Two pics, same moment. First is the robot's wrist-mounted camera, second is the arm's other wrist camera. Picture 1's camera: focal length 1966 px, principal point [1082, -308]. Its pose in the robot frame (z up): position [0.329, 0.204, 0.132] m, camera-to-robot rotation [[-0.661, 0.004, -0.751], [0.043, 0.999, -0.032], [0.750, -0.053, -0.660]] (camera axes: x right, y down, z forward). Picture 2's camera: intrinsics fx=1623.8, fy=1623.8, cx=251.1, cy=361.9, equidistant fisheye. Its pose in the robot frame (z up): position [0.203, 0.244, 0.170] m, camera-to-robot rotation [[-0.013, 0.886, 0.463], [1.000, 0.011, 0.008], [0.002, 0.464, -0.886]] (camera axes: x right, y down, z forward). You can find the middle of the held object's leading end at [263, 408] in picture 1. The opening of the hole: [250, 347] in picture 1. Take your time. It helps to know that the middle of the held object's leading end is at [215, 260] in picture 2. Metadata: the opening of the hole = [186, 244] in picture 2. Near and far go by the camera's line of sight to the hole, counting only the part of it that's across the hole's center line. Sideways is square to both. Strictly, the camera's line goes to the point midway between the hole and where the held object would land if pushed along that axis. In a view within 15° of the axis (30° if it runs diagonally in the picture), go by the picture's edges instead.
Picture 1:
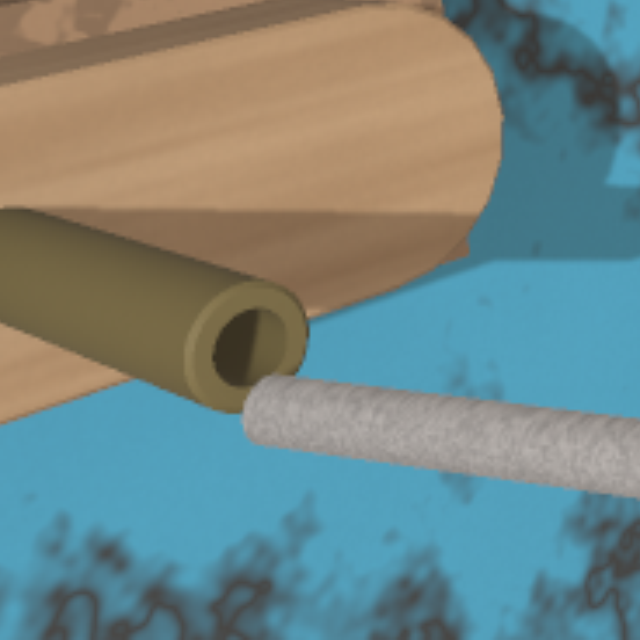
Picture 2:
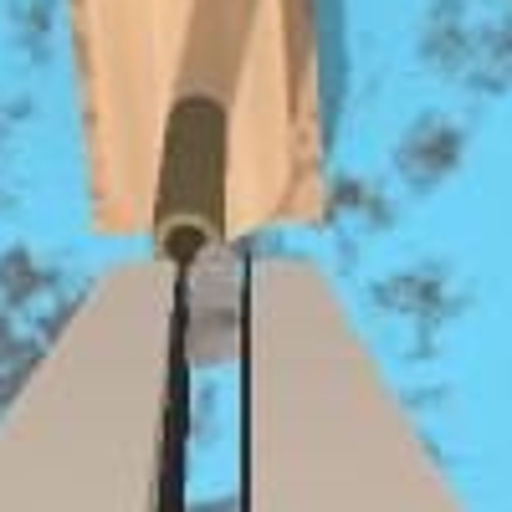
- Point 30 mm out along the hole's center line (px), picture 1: [522, 443]
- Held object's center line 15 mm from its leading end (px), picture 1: [461, 434]
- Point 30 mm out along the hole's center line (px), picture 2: [175, 377]
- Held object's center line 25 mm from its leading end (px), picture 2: [215, 284]
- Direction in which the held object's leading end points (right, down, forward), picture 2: [-0.02, -0.15, 0.99]
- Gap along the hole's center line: 3 mm
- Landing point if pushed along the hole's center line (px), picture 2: [215, 250]
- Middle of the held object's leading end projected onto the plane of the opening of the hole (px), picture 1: [242, 400]
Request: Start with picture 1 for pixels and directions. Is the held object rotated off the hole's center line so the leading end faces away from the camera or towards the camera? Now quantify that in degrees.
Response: Towards, 16.9°
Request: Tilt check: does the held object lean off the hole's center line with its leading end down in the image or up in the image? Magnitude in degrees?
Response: Down, 9.4°
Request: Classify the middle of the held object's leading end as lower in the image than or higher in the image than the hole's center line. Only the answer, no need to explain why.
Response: Lower
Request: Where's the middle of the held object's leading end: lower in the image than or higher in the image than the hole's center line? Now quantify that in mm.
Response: Lower, 3 mm
